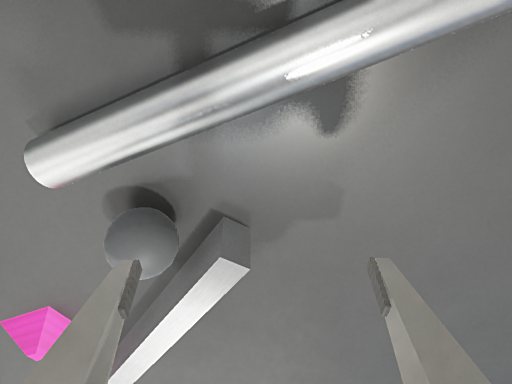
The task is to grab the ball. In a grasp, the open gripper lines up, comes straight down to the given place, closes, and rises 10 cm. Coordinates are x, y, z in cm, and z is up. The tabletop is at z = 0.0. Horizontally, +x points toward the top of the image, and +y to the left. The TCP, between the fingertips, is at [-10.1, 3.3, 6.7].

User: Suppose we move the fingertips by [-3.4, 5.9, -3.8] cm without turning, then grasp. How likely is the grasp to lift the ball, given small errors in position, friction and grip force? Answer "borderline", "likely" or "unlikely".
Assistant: borderline
